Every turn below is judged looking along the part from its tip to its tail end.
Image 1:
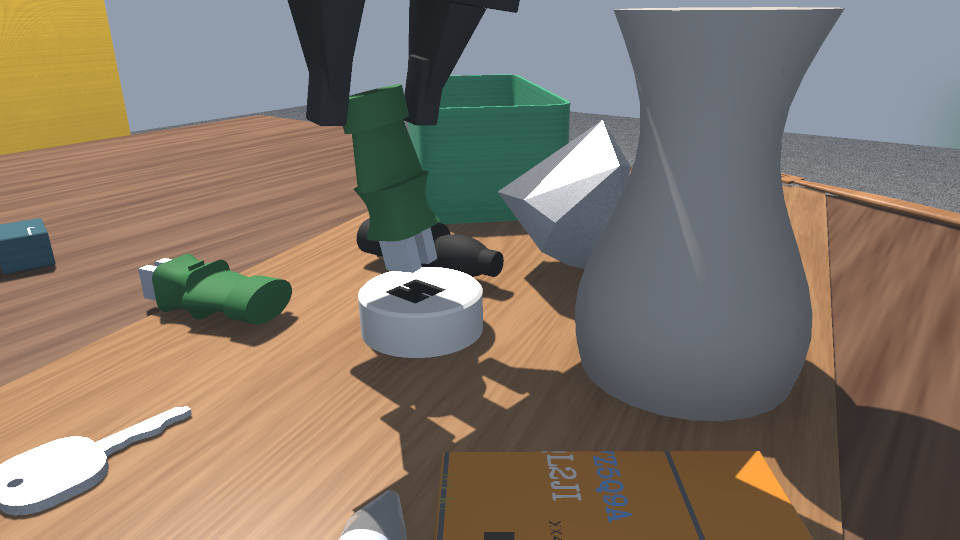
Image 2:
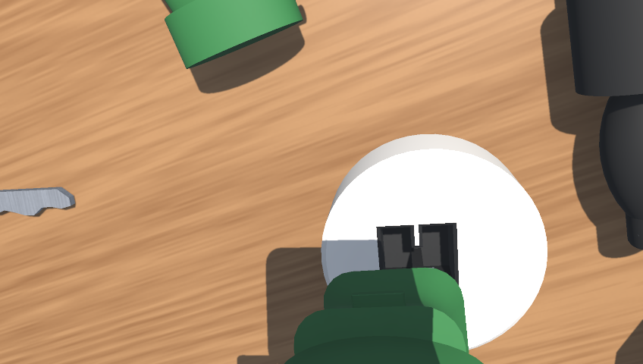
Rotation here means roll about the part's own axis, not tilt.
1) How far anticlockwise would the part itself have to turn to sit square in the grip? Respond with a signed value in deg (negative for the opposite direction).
7
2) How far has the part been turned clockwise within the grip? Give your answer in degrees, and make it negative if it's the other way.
7
